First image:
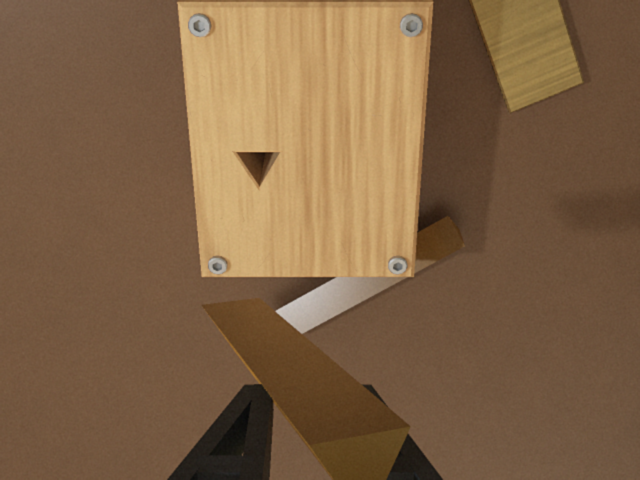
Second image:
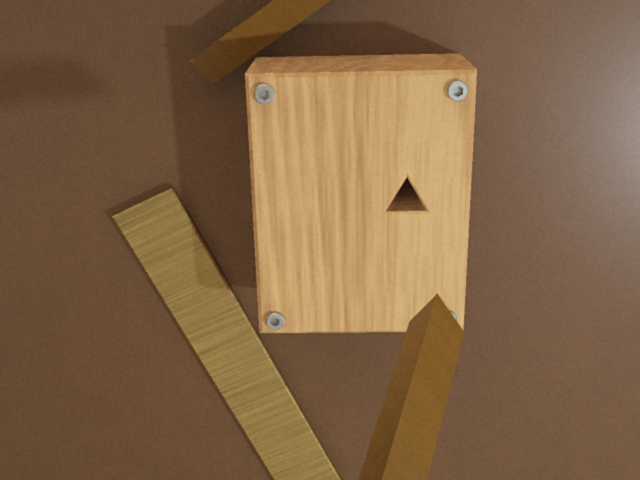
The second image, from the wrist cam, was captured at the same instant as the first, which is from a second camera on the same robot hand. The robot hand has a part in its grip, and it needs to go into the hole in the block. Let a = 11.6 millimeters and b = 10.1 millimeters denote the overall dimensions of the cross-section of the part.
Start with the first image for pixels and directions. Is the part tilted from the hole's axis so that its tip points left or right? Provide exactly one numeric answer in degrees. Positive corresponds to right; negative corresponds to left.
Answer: -13

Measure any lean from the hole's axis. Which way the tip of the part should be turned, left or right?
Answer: It should be turned to the right.

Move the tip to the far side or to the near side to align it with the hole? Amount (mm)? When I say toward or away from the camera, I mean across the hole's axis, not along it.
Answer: 0 mm

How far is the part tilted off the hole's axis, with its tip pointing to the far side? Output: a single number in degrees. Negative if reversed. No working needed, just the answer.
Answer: 25

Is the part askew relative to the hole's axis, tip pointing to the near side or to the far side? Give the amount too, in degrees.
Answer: Far side, 25°

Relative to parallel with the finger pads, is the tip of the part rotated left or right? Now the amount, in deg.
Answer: Left, 18°
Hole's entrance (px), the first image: x=258, y=164
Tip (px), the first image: x=231, y=317
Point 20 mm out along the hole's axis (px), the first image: x=253, y=195
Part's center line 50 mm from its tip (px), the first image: x=303, y=398
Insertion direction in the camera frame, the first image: [0.00, -0.49, 0.87]
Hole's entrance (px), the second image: x=406, y=200
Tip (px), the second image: x=436, y=315
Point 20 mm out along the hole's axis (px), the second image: x=412, y=223
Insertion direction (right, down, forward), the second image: [0.02, -0.36, 0.93]
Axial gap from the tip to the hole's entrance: 75 mm
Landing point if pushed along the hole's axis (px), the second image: x=406, y=200
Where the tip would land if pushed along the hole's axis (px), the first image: x=258, y=164

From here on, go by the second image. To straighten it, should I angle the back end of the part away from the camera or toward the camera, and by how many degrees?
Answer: Toward the camera, 17 degrees

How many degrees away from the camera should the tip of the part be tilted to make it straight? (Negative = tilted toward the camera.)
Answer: 17°

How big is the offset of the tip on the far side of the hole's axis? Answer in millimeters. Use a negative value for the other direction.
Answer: 0

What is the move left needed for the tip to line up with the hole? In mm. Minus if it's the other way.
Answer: 0
